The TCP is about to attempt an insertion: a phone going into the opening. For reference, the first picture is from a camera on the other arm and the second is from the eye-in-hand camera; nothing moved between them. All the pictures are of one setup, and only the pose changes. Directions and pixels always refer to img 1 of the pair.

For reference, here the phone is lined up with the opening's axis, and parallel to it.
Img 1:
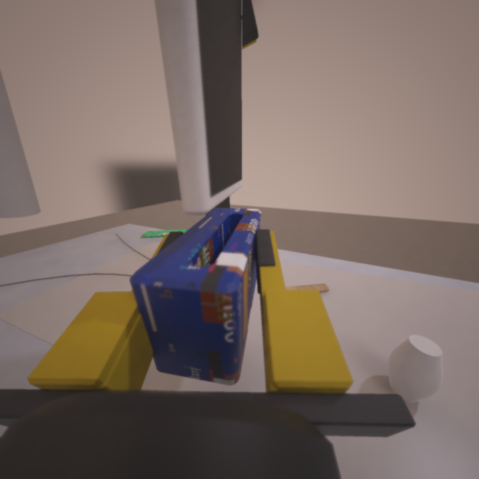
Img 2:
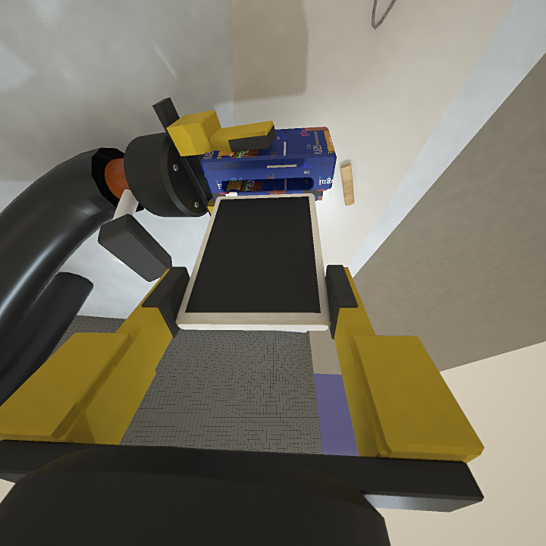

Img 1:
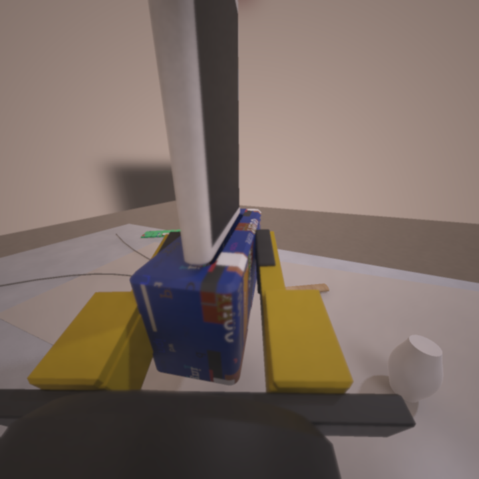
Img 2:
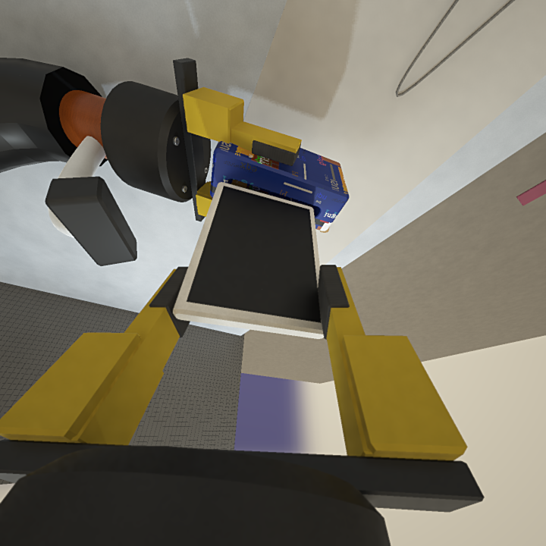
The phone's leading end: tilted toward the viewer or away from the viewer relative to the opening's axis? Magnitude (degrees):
1 degree toward

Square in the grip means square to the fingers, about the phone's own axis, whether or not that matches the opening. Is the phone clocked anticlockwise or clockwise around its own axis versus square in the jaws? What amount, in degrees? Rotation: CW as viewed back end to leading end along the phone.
20 degrees clockwise

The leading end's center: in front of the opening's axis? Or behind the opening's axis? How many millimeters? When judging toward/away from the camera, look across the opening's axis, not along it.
5.8 mm in front

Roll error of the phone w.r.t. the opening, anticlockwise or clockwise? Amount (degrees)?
2 degrees anticlockwise
